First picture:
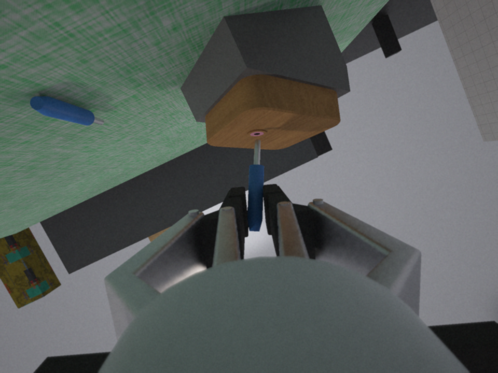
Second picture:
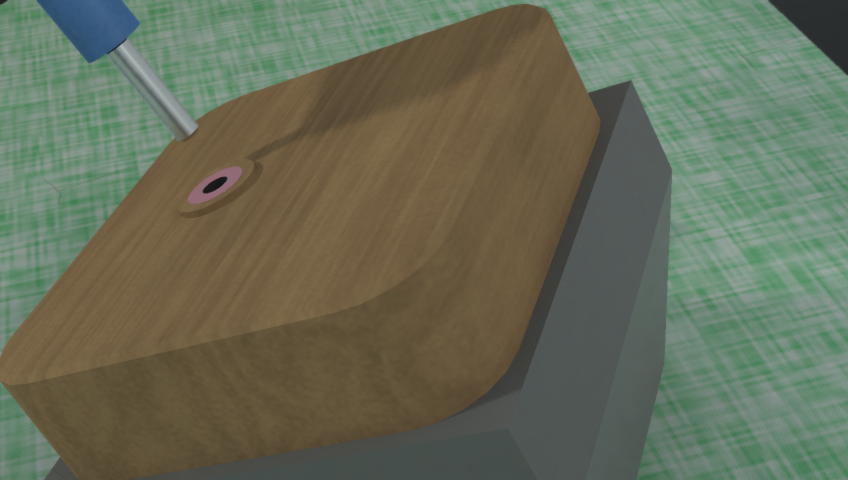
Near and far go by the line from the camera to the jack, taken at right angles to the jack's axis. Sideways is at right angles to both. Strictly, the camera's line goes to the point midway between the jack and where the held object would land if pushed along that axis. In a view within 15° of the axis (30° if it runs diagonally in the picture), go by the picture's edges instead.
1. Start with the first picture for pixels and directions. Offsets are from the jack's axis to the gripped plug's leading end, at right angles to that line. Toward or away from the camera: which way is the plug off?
Toward the camera

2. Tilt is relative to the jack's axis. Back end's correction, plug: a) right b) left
a

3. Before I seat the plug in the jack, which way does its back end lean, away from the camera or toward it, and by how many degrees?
Toward the camera, by 4 degrees.
